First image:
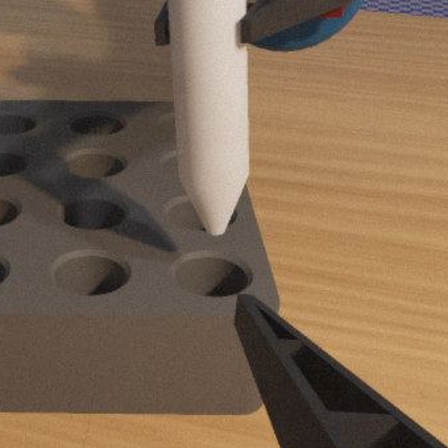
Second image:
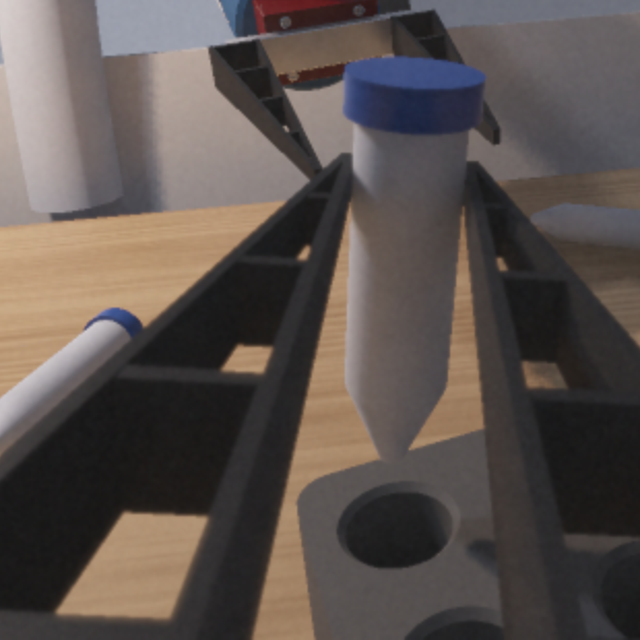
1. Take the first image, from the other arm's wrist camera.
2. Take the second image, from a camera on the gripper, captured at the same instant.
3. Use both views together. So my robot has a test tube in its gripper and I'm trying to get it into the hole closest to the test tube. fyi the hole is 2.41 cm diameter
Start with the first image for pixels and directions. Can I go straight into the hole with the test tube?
No. Swing the test tube's rear end 7 degrees to the right and 7 degrees nearer to the camera, pivoting on its lower end. Then push it straight in.
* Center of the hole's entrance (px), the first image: [211, 272]
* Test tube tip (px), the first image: [215, 231]
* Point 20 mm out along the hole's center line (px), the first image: [216, 220]
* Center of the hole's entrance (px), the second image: [398, 521]
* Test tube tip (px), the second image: [391, 455]
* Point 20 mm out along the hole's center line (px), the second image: [390, 441]
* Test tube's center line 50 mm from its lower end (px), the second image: [404, 246]
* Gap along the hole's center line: 16 mm
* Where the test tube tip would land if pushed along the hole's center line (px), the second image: [398, 519]
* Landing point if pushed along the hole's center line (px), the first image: [211, 273]
